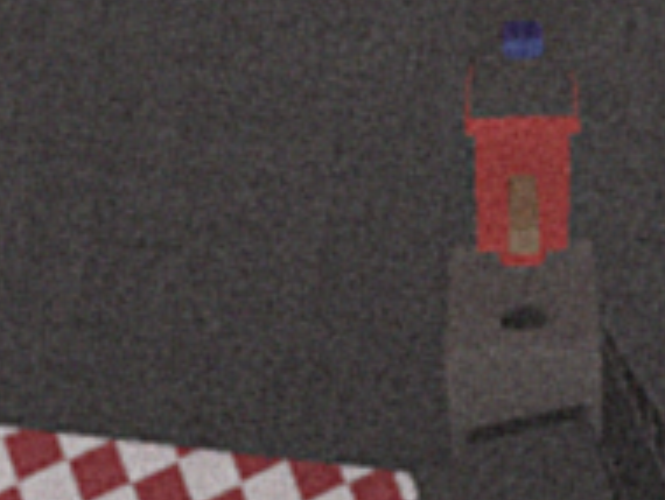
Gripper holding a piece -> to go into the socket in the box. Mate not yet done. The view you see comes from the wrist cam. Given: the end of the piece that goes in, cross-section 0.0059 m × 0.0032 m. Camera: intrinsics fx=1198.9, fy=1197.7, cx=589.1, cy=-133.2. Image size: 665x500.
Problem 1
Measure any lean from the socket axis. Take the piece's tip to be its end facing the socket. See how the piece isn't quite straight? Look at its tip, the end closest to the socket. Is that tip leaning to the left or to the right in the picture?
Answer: Left

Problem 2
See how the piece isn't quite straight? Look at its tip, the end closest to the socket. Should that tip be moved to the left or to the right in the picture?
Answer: Right

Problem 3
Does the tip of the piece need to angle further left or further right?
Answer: Further right

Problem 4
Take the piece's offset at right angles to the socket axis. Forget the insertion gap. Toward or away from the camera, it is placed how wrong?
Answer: Too far away from the camera

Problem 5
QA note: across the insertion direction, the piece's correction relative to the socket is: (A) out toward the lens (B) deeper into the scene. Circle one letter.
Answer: A
